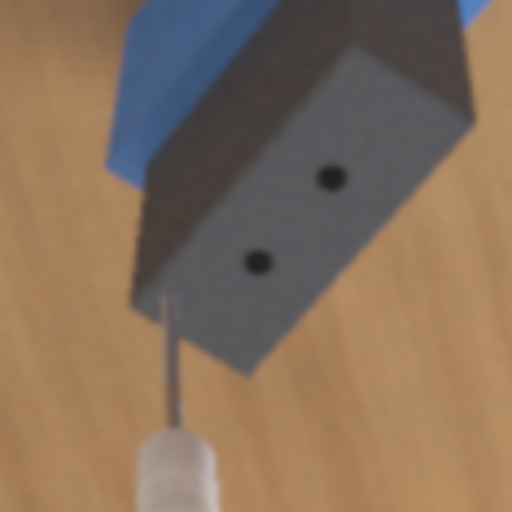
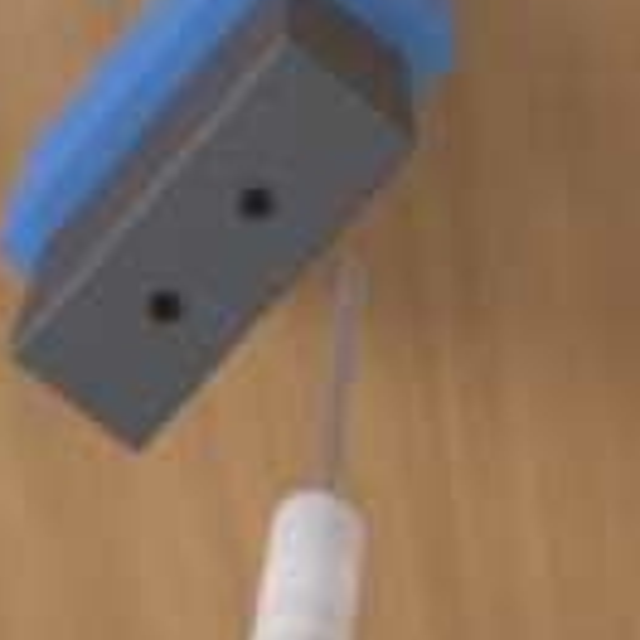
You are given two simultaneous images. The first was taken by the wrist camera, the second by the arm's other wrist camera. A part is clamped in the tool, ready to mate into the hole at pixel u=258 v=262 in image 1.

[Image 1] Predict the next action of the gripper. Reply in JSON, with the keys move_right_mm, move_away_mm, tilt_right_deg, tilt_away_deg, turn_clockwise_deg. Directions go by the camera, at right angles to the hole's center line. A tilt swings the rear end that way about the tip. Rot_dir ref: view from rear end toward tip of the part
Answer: {"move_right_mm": 9.4, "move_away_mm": 0.4, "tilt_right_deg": -4, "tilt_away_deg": 14, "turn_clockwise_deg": 0}
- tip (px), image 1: (168, 289)
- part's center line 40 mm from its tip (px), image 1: (175, 472)
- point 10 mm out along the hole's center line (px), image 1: (256, 319)
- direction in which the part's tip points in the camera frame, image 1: [0.01, -0.20, 0.98]
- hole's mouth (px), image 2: (257, 204)
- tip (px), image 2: (357, 247)
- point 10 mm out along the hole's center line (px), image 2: (254, 241)
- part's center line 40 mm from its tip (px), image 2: (316, 540)
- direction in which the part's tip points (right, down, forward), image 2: [0.16, -0.49, 0.86]
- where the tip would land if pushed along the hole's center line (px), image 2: (356, 222)
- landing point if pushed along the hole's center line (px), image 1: (172, 253)
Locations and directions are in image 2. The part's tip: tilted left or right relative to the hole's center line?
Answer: right
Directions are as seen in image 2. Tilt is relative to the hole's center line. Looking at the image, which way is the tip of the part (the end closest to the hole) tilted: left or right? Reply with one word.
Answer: right
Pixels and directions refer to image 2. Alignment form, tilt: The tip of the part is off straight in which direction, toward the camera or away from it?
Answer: The tip is off straight by 13° toward the camera.
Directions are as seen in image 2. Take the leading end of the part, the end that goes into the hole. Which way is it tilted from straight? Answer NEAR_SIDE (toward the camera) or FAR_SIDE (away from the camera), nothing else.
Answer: NEAR_SIDE
